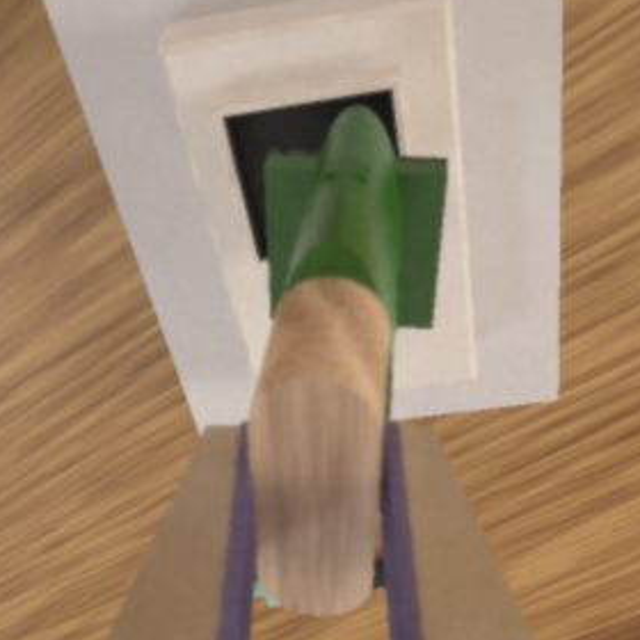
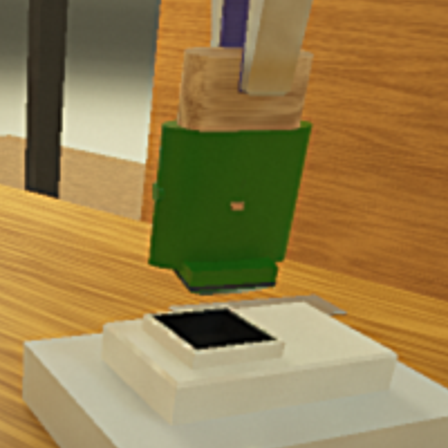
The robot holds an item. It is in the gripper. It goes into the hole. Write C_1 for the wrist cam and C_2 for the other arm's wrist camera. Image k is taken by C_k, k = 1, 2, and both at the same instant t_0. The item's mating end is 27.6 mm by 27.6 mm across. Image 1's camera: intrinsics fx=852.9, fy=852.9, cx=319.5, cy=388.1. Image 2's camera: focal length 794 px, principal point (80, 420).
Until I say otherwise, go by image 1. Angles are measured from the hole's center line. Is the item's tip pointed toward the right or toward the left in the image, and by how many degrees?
Toward the right, 5°
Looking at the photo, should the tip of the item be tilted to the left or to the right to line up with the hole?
To the left.
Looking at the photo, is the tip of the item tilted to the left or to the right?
To the right.
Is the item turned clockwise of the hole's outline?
Yes.
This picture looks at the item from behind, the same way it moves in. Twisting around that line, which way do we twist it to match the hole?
Counterclockwise.
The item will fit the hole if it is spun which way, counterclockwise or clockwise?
counterclockwise
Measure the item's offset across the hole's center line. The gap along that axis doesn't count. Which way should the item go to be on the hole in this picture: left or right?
left
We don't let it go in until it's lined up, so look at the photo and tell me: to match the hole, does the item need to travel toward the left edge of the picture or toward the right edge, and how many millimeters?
Toward the left edge, 6.3 mm
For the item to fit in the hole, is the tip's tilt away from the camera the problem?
Yes
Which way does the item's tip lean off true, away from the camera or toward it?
Away
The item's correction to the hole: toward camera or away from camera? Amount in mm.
Toward camera, 1.5 mm.
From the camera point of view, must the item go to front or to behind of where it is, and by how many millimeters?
To front, 1.5 mm
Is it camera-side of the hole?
No.
